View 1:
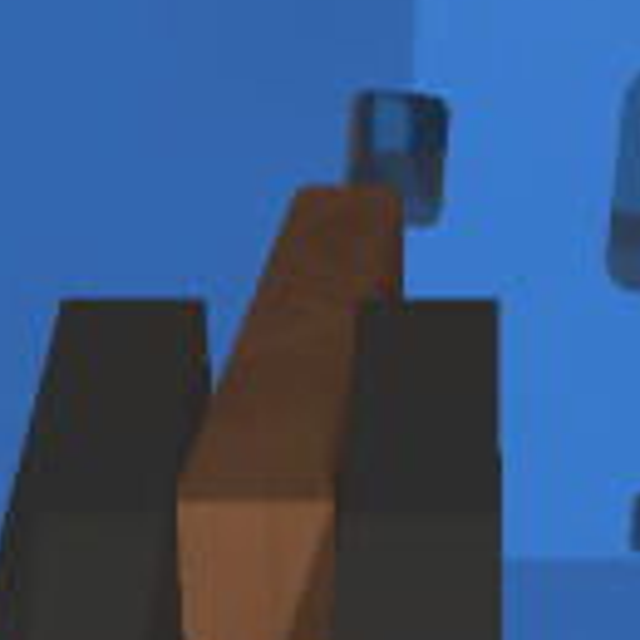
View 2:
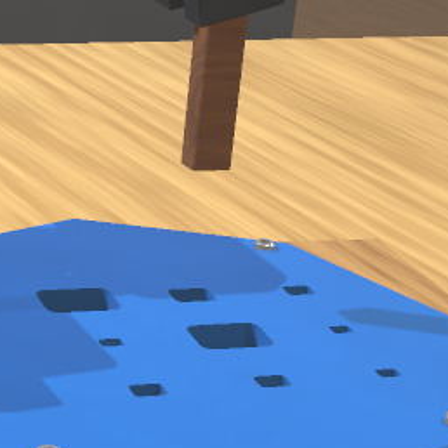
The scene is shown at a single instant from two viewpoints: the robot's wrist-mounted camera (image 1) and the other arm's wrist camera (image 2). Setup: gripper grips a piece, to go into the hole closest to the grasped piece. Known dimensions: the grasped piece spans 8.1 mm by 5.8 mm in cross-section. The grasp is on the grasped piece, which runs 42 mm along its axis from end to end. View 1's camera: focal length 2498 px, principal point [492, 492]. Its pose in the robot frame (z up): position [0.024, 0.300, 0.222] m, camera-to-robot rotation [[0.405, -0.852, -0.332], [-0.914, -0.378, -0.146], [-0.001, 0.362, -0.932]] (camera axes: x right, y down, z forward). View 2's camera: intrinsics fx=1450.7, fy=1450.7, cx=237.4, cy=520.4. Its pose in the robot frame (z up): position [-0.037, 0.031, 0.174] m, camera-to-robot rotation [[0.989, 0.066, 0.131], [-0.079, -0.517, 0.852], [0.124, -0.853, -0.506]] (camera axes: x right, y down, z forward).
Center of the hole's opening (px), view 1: [396, 159]
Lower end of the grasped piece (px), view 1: [348, 259]
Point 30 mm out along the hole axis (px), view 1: [374, 299]
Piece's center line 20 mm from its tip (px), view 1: [313, 378]
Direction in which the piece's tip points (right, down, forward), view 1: [0.02, -0.36, 0.93]
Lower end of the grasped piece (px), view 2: [205, 165]
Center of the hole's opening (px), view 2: [192, 295]
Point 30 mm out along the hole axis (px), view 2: [210, 140]
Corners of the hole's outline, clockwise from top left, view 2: [165, 289], [206, 287], [218, 300], [177, 302]
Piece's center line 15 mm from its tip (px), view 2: [214, 83]
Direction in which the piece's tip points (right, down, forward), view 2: [-0.12, 0.87, 0.49]
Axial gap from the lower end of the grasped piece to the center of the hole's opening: 25 mm
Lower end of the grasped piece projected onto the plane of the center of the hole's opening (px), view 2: [191, 291]
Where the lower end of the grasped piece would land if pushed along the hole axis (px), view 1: [369, 149]

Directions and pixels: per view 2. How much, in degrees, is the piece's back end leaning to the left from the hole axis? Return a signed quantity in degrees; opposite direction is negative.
0

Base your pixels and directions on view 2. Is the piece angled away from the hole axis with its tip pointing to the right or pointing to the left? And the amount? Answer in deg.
0°

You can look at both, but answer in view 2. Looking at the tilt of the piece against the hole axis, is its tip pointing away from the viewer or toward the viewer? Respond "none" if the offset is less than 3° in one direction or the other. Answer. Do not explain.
none

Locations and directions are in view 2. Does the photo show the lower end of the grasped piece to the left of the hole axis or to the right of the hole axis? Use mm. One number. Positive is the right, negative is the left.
0

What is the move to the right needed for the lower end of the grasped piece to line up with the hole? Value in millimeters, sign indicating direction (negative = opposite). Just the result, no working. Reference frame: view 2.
0

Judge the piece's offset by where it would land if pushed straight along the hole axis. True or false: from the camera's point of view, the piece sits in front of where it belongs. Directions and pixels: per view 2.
False

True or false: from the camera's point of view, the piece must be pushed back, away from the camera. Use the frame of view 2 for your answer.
False

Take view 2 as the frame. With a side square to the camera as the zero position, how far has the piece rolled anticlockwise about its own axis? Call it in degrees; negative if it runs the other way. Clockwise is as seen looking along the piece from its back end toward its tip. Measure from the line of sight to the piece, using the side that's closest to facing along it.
29

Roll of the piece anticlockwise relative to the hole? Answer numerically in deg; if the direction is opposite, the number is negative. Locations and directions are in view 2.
5
